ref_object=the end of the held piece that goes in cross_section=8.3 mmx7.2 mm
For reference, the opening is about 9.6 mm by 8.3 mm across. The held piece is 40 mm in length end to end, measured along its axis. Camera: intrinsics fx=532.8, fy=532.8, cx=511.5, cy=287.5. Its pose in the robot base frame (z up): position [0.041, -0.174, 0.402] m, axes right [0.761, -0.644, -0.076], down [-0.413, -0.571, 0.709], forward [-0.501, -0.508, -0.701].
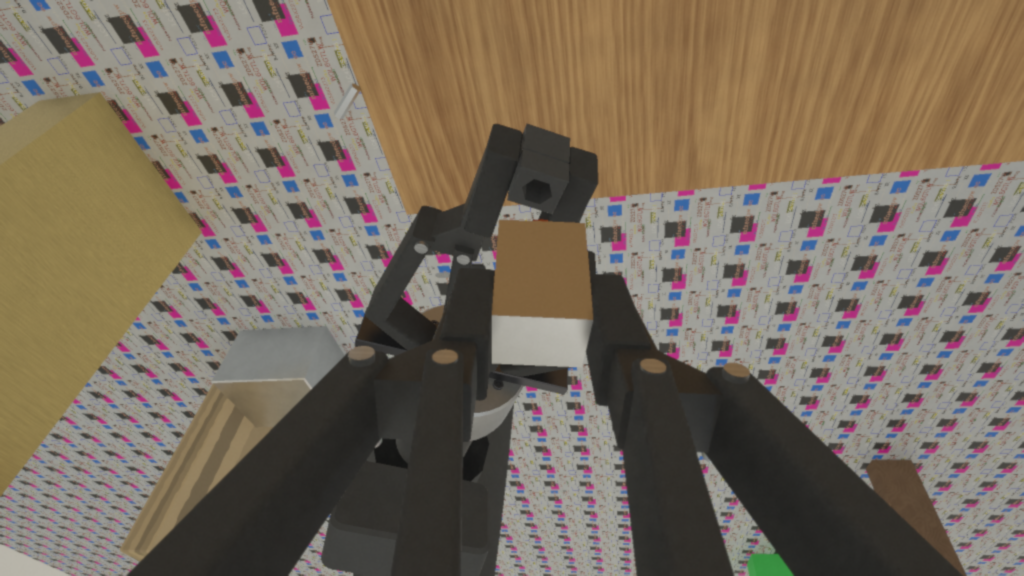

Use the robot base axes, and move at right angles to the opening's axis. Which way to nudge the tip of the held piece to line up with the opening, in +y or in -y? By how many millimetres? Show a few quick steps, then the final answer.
Move right ≈ -1.6 mm, along [0.74, -0.67, 0.01]
Move away from the camera ≈ -3.9 mm, along [-0.67, -0.74, -0.06]
y: -1.6 × -0.67 + -3.9 × -0.74 = 4.0 mm
Answer: +y, 4.0 mm

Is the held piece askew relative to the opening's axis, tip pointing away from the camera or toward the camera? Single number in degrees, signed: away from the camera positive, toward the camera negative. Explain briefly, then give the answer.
If it were straight, the held piece would be seen about 42° from end-on
It's seen about 43° from end-on
Its rear end leans 43 - 42 = 1° away from the camera, so its tip points toward the camera
Answer: -1

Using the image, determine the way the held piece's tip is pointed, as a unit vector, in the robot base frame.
[0.02, 0.09, -1.00]

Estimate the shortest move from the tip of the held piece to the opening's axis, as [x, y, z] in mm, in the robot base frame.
[1.4, 4.0, 0.2]

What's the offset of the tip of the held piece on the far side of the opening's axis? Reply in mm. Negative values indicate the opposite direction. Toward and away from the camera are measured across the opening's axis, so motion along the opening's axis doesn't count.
3.9

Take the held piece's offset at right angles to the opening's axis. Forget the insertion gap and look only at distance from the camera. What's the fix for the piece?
Move it toward the camera.

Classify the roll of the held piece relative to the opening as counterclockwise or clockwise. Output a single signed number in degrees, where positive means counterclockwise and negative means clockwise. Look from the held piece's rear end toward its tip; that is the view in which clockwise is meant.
16

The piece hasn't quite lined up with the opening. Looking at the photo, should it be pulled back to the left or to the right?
It should be pulled back to the left.

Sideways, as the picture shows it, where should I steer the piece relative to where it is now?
Further left

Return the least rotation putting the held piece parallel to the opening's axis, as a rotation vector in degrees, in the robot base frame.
[-3, -2, 0]

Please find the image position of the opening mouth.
(537, 191)

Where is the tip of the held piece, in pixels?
(539, 228)

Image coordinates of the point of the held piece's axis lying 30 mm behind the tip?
(539, 310)

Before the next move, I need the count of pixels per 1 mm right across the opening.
3.4

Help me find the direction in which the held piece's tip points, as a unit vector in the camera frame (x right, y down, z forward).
[0.03, -0.76, 0.64]

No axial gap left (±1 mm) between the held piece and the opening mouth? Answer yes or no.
No

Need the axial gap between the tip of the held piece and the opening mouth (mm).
11.6 mm

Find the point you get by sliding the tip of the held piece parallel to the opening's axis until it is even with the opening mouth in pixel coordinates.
(541, 202)
